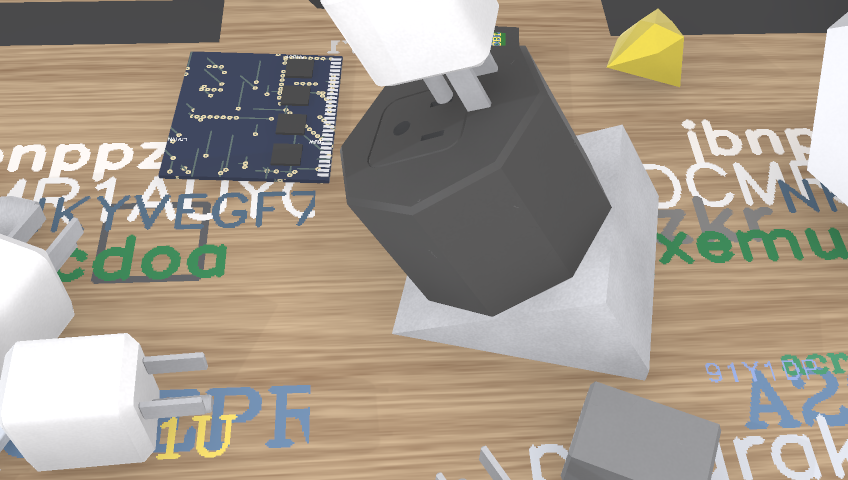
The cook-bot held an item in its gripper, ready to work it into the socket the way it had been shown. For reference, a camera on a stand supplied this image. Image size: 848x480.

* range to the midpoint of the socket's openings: 24.3 cm
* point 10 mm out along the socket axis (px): [401, 96]
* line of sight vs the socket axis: 57°
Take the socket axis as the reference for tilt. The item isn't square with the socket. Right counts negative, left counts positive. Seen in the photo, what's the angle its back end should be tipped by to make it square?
2°
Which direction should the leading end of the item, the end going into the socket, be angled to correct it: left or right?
right
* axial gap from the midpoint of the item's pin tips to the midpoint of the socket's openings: 1.1 mm
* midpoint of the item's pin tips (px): [465, 94]
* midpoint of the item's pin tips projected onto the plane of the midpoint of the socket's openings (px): [467, 97]
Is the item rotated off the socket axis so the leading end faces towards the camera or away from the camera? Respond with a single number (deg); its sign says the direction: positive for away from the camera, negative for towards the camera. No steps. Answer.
+5
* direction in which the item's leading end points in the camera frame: [0.43, 0.58, 0.69]
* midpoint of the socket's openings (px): [420, 123]
